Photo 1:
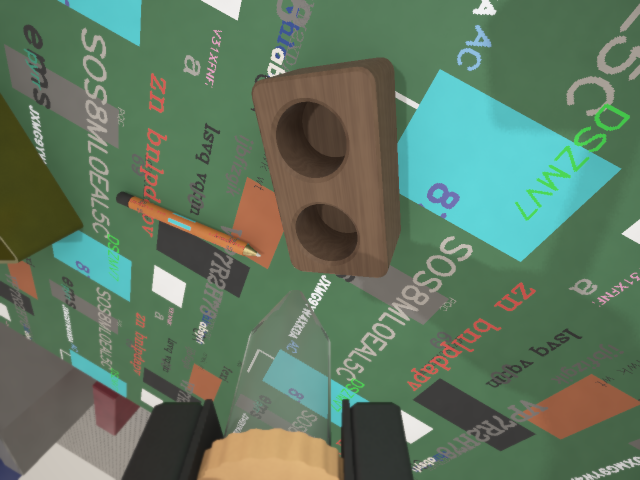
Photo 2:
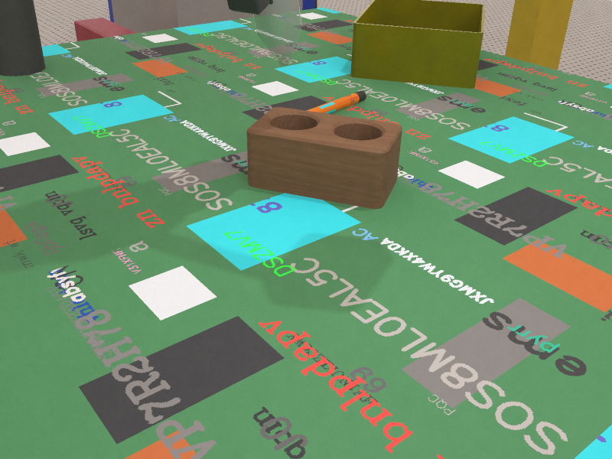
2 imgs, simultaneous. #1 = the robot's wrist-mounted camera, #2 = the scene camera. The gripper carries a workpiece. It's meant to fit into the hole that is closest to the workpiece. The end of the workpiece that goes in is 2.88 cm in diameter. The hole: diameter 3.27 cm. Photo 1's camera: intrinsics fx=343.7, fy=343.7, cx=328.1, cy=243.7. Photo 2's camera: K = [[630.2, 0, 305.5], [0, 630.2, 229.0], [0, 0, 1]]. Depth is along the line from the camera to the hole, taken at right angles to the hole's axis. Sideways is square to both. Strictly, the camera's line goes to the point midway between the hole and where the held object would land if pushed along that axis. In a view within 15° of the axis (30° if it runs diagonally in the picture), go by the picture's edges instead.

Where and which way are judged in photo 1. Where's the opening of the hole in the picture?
(324, 235)
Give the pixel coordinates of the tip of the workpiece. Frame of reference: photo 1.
(295, 296)
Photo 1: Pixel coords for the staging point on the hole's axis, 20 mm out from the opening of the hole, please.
(309, 257)
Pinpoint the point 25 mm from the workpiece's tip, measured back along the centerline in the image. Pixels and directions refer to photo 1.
(289, 343)
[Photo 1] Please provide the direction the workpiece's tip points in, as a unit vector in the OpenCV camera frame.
[0.00, -0.54, 0.84]
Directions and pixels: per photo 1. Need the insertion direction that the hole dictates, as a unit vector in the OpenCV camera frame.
[0.33, -0.52, 0.79]
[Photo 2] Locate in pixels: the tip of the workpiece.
(285, 63)
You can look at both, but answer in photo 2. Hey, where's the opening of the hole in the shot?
(294, 120)
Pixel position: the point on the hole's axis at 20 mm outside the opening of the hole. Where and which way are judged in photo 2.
(294, 92)
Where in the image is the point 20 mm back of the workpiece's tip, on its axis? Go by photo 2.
(280, 35)
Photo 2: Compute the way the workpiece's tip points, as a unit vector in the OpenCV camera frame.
[0.12, 0.67, 0.73]
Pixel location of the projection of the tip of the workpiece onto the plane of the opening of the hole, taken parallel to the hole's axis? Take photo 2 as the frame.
(284, 119)
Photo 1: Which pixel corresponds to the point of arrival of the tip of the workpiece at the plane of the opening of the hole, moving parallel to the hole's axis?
(326, 247)
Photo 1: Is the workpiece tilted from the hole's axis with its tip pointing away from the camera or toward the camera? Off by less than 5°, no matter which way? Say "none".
Away
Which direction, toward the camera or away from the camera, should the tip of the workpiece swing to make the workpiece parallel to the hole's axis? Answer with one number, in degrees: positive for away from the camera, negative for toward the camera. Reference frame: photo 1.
-10
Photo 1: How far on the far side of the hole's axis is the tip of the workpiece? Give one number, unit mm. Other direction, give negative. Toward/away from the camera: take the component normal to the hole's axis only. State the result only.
5.3
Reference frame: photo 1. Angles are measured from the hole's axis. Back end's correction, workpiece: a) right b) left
b
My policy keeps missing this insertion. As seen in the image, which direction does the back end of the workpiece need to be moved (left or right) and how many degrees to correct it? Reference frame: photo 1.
Left, 17 degrees
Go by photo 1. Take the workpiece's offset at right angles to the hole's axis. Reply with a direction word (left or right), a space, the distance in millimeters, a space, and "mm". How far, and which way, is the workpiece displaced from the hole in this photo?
right 4.0 mm
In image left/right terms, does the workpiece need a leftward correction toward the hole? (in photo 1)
Yes
